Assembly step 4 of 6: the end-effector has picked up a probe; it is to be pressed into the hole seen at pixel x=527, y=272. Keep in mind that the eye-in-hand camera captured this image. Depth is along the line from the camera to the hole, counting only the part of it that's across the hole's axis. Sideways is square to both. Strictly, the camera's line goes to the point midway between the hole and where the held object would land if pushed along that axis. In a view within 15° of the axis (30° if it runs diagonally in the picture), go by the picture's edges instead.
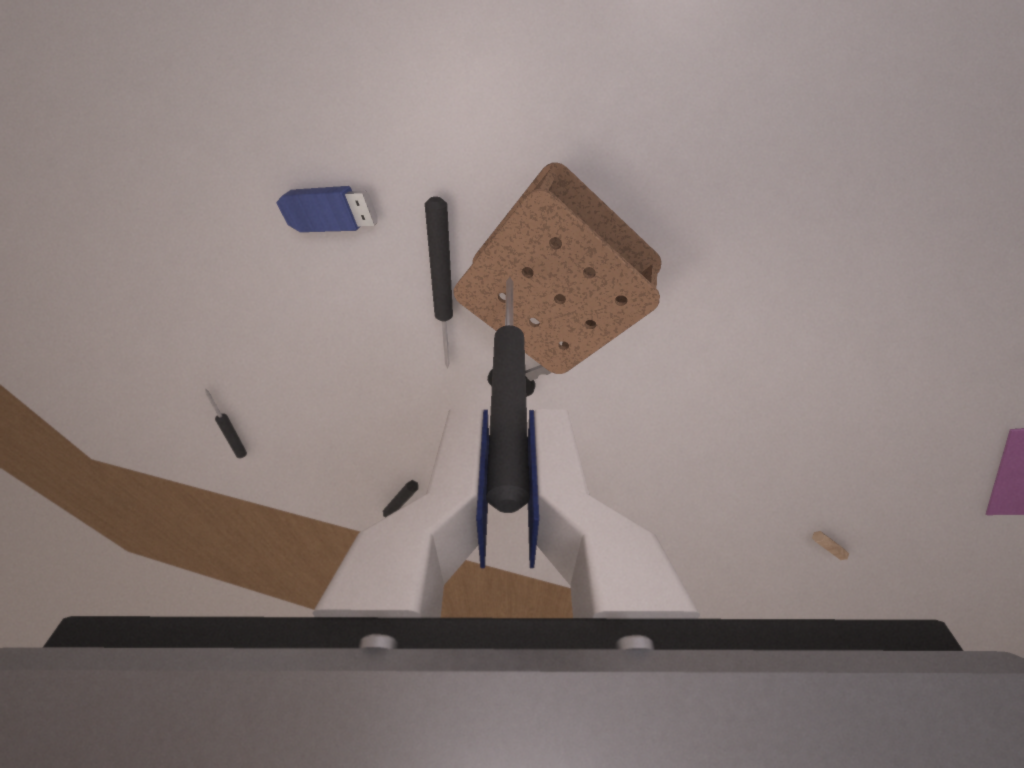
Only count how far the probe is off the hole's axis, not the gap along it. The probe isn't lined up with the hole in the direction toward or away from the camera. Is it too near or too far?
Too far
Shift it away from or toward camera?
Toward
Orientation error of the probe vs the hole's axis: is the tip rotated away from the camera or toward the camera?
Away
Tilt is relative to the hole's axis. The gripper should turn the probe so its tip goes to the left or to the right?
So the tip goes to the right.
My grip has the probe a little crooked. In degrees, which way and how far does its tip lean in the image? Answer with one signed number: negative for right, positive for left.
13°
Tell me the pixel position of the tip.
(509, 277)
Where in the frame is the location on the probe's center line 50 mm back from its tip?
(509, 363)
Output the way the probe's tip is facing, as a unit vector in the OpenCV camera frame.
[0.00, -0.68, 0.74]
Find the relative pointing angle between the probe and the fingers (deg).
0°
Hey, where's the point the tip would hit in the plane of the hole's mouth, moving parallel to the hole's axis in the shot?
(512, 271)
